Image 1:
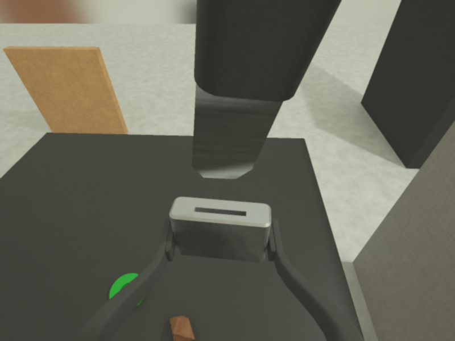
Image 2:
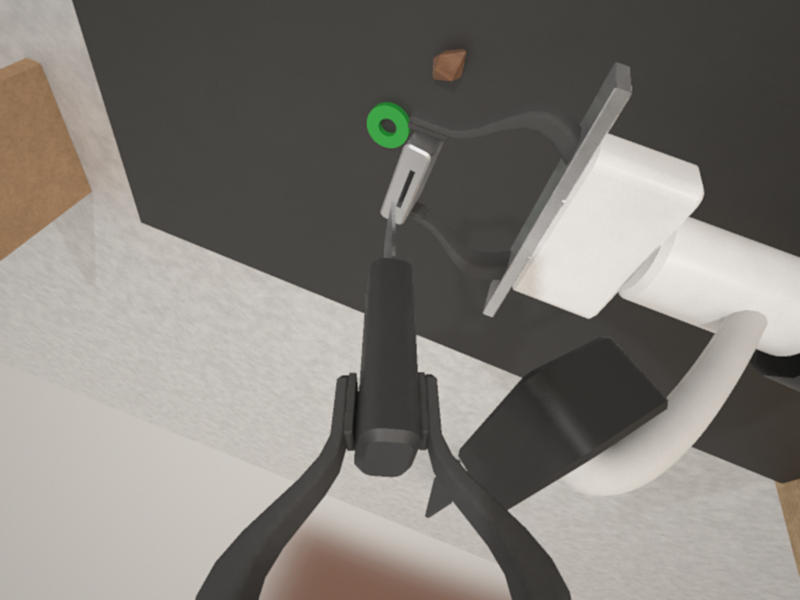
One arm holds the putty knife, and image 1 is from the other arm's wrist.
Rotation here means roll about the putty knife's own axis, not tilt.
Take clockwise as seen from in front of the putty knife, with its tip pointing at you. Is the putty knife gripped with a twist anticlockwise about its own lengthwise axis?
yes

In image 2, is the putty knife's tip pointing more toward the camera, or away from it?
away

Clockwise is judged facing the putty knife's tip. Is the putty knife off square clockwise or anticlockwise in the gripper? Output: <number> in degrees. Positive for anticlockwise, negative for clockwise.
10

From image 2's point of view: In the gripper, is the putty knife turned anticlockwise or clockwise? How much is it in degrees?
clockwise, 10 degrees

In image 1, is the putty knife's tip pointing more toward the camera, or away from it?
away

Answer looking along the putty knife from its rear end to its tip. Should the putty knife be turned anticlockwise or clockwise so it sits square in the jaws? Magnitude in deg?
anticlockwise, 10 degrees
